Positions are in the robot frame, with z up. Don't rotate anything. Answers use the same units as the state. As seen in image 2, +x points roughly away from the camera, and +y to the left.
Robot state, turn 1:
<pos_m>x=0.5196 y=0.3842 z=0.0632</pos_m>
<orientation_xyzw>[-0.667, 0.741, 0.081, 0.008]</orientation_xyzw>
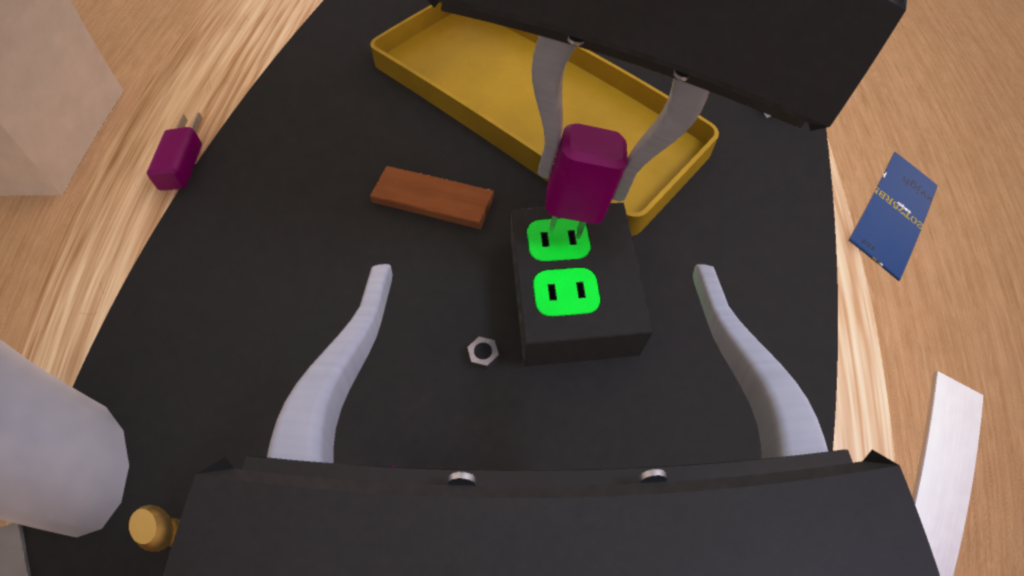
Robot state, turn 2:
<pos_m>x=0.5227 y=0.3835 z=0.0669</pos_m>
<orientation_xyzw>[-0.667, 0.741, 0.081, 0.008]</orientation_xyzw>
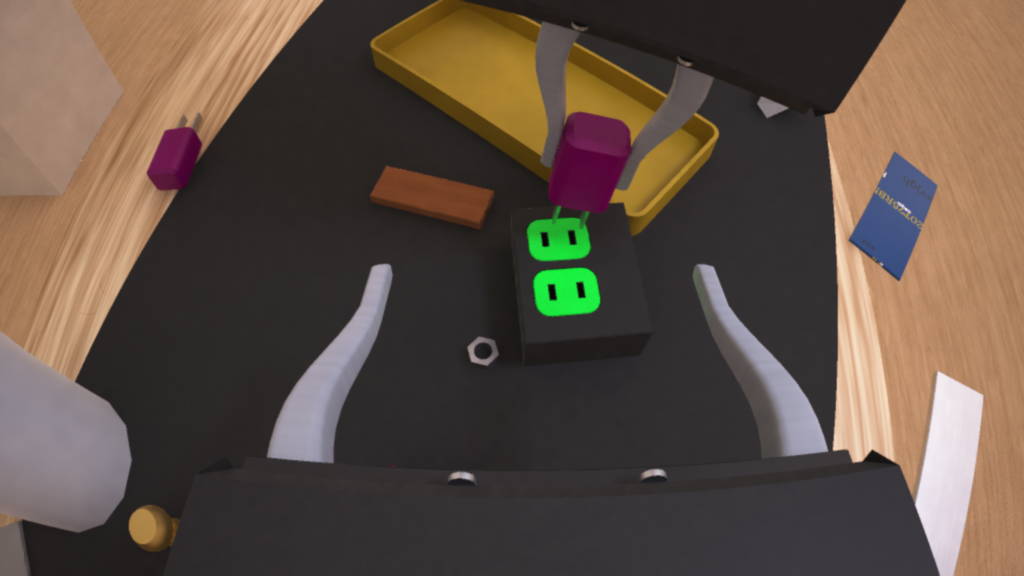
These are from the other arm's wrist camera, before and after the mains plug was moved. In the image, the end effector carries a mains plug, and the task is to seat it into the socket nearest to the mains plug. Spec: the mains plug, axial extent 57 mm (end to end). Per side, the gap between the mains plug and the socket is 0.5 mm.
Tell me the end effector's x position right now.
0.5227
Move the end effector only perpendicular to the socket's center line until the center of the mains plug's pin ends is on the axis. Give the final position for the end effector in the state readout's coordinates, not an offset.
x=0.5182 y=0.3865 z=0.0669
